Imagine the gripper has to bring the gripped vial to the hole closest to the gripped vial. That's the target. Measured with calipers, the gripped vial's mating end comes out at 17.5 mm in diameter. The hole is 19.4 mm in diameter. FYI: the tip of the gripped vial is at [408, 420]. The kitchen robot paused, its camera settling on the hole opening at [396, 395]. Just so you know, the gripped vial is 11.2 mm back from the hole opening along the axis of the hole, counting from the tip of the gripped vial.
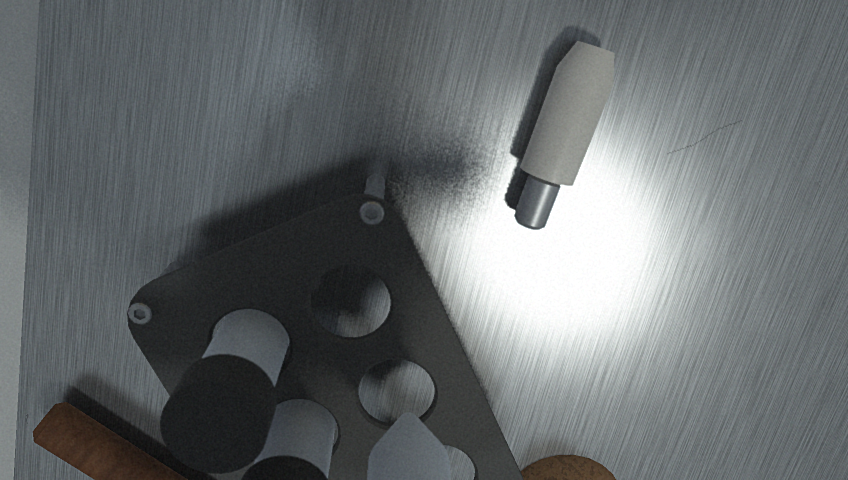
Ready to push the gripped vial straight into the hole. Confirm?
Not yet. Tilt the gripped vial's tail end 3.3° toward the camera, pivoting on its tip. Move the gripped vial 2.9 mm left. Then push it straight in.
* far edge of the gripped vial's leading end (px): [408, 427]
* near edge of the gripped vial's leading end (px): [408, 412]
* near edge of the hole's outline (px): [396, 360]
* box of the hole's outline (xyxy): [357, 360, 434, 428]
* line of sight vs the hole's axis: 30.4°
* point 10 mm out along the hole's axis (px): [396, 417]
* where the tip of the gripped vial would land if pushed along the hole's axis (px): [407, 395]
